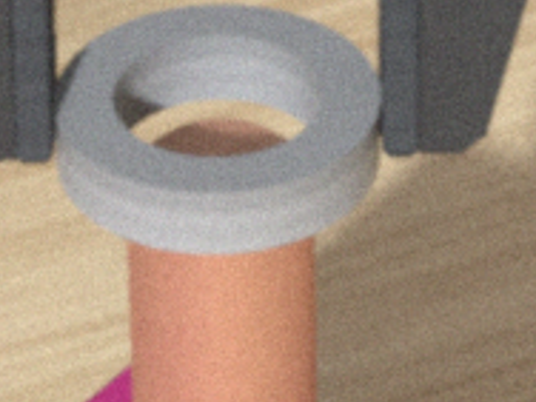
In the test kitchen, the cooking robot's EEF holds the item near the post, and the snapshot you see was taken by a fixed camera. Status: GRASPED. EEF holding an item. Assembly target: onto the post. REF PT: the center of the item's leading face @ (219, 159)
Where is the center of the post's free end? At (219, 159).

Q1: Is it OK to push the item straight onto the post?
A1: Yes. It's lined up and straight, so guide it straight on.
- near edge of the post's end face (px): (220, 202)
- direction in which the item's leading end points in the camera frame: [-0.01, 0.85, 0.53]
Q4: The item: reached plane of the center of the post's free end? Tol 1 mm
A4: yes
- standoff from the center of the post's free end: 0.2 mm
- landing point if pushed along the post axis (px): (219, 161)
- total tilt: 0 degrees
